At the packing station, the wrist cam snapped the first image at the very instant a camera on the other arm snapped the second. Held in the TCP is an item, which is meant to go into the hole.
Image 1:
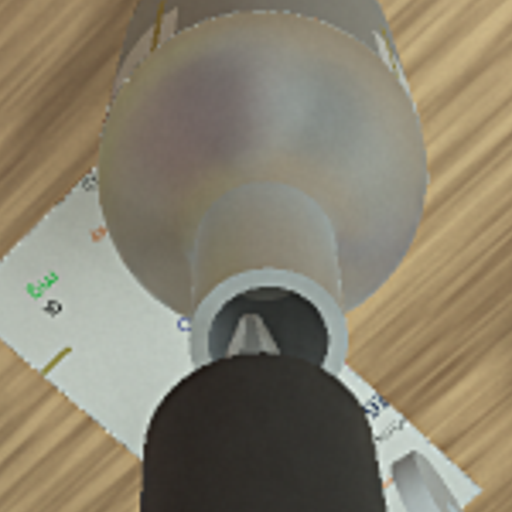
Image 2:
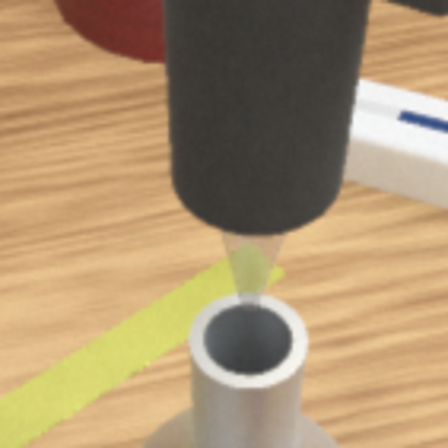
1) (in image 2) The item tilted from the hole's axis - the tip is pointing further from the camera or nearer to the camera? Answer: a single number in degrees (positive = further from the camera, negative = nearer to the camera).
2
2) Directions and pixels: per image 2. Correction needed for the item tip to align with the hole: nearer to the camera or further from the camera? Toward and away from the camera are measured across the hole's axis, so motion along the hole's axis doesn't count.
nearer
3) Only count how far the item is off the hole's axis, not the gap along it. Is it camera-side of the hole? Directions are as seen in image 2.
No.
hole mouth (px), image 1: (268, 342)
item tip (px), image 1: (250, 324)
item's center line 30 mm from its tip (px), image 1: (260, 482)
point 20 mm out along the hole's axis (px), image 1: (271, 435)
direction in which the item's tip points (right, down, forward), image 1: [-0.02, -0.41, 0.91]
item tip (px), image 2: (249, 304)
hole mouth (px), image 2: (248, 339)
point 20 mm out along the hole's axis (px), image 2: (252, 239)
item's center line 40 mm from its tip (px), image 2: (261, 72)
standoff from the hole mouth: 2.8 mm
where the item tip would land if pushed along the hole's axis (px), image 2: (248, 317)
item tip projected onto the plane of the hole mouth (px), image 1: (250, 312)
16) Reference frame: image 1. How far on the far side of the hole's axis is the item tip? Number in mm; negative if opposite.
-3.3
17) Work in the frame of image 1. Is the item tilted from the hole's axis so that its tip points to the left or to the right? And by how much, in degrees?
left, 1°
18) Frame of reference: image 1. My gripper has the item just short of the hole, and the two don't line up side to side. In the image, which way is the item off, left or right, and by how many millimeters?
Left, 1.7 mm
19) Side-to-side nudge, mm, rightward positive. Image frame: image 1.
1.7 mm
